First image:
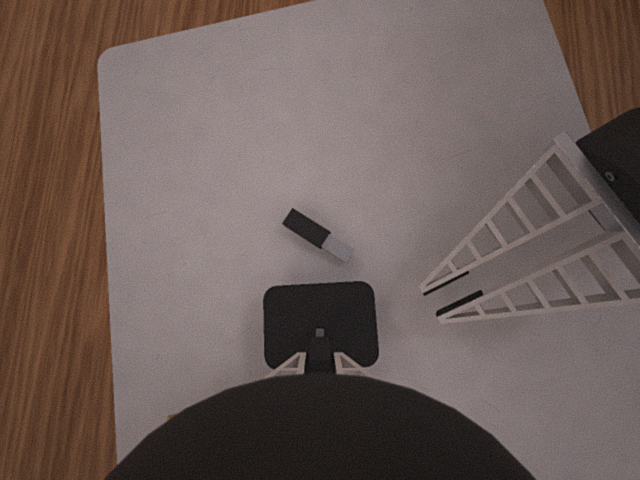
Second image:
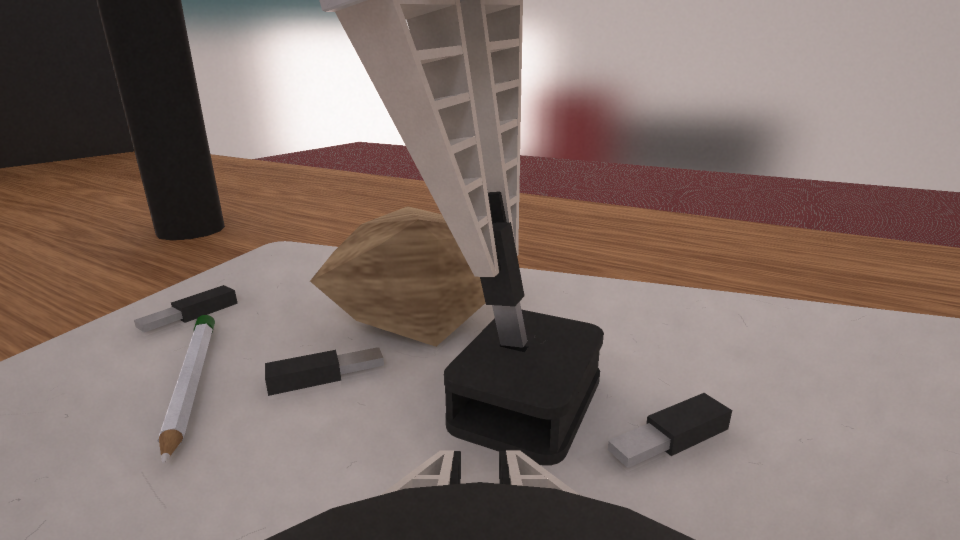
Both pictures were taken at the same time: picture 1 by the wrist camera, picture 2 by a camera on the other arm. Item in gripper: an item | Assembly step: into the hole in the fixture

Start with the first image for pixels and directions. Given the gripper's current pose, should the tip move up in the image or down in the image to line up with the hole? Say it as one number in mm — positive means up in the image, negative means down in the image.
0
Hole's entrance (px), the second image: x=513, y=346
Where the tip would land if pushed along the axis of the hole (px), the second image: x=513, y=346
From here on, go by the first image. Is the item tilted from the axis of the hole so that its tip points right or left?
Left
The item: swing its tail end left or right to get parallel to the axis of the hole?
Left
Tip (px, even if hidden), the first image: x=320, y=337
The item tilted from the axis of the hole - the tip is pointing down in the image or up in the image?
Up
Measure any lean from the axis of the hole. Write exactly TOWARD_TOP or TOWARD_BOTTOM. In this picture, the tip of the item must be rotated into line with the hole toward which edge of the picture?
TOWARD_BOTTOM
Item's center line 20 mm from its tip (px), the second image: x=505, y=301
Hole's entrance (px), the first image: x=320, y=336
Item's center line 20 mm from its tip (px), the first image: x=320, y=349
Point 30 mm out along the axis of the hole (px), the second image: x=515, y=280
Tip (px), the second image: x=514, y=343
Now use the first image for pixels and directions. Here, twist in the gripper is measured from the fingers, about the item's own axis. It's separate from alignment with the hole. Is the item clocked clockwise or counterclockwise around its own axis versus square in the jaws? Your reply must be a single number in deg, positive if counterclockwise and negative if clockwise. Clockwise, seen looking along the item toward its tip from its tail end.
0
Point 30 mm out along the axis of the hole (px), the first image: x=315, y=345
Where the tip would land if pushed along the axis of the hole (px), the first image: x=320, y=336
